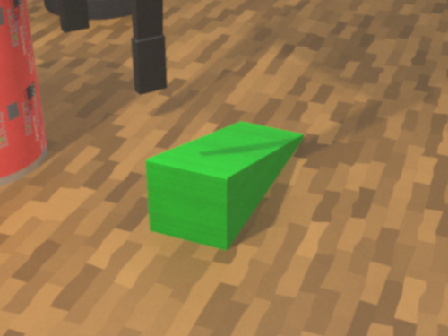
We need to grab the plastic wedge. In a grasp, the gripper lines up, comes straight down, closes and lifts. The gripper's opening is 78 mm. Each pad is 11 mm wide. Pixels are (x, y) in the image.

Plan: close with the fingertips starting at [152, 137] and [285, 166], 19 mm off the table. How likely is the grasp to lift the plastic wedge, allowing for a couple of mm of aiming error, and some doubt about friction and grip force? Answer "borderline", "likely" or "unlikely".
likely
